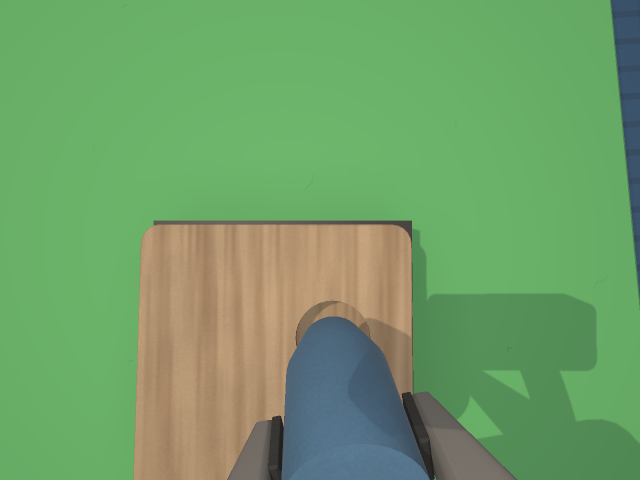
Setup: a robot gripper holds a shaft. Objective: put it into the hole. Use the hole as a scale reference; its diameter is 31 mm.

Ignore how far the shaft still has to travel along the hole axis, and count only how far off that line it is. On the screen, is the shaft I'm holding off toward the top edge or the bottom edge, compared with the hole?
top
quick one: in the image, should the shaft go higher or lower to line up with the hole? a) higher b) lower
b
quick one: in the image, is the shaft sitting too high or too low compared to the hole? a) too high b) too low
a
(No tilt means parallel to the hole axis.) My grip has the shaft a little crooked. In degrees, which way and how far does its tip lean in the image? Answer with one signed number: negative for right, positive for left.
5°
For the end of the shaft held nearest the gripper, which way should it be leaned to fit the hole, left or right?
left
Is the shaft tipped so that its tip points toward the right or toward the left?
Its tip points toward the left.
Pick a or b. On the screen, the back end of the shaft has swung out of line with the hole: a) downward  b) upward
a
